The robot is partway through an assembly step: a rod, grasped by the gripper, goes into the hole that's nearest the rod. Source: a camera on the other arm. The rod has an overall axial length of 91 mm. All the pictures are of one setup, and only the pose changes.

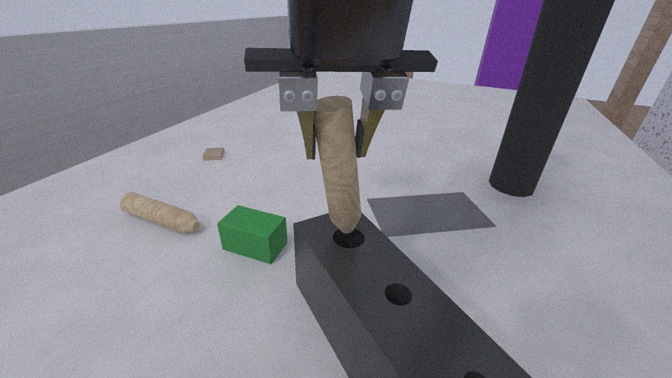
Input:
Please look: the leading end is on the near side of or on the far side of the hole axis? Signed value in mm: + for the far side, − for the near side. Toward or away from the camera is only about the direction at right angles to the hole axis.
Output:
6.5

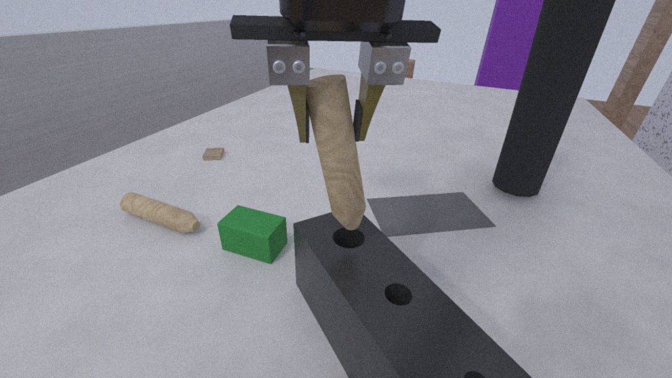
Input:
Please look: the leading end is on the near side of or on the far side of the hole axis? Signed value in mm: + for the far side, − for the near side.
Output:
-6.0

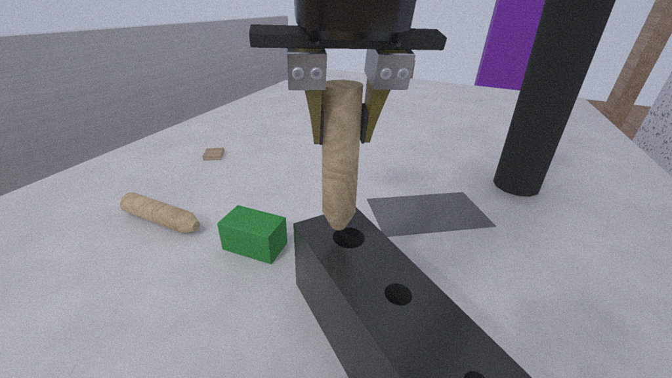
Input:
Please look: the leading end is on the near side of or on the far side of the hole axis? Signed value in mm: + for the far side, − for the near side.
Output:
-1.3

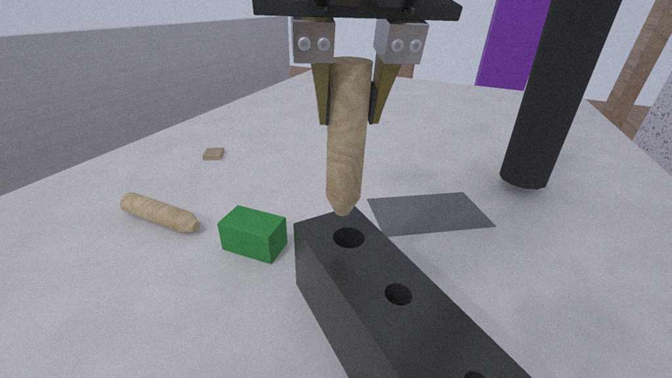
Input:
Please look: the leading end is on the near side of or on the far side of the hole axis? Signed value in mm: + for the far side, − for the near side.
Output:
-1.7

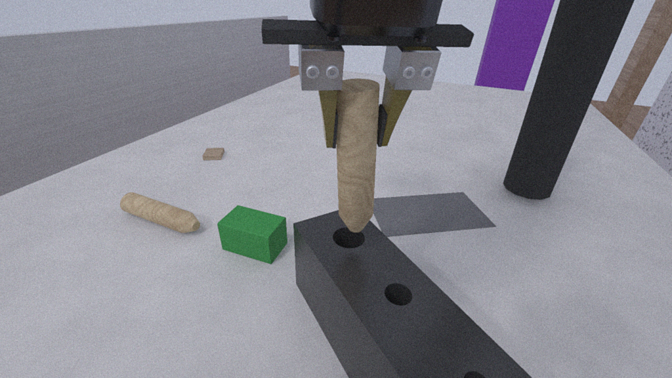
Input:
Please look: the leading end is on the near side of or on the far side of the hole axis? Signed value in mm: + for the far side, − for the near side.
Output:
-5.5

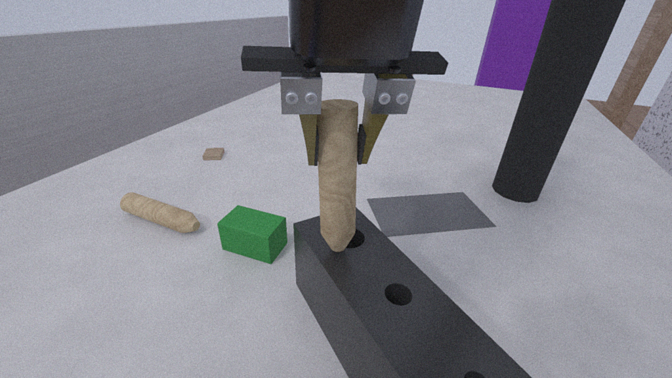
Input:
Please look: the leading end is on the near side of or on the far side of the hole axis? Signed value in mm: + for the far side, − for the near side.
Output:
-13.6

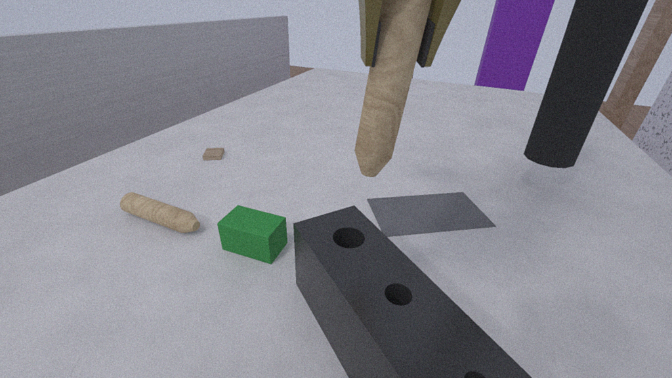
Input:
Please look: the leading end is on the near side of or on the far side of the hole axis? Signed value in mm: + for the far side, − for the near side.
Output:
-2.6

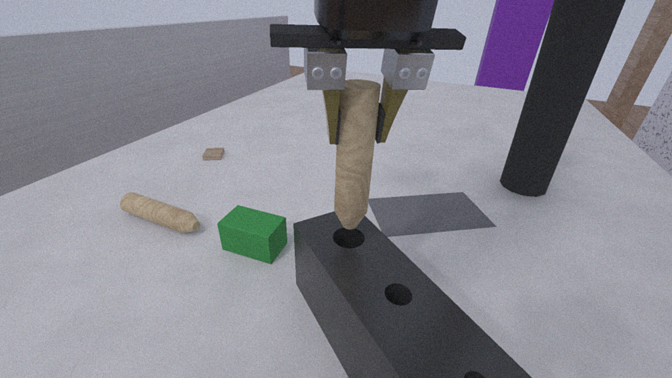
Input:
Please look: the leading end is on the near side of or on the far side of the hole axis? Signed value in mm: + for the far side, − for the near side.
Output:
0.0
